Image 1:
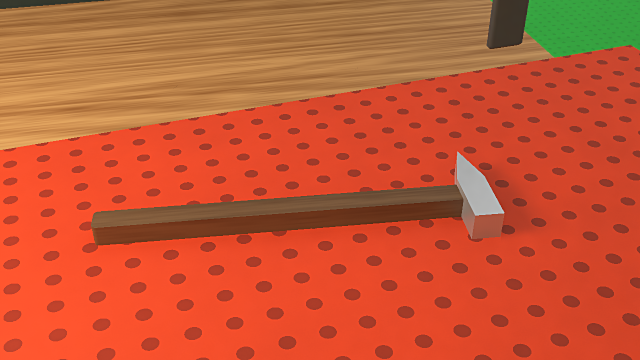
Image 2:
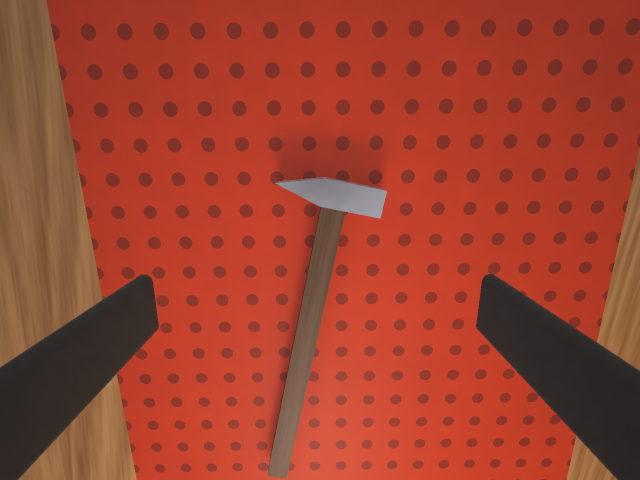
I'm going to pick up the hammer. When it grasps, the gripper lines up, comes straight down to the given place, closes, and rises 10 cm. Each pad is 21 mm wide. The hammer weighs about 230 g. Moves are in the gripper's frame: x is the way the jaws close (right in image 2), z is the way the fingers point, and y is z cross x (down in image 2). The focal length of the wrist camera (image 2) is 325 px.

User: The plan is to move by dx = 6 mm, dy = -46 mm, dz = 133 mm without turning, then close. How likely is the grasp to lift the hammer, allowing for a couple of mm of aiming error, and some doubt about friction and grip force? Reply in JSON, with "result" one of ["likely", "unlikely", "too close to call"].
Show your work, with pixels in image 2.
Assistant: Open fingertips: [249, 160] and [404, 160]
Their height above the table: 14 mm
Way in: clear.
Between the pads: nothing. They close 1 mm to the side of it.
Answer: {"result": "unlikely"}

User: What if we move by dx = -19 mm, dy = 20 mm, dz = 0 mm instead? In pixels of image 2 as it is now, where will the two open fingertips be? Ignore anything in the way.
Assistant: [111, 355] and [417, 354]

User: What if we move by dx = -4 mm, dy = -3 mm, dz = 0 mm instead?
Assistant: [144, 295] and [465, 294]
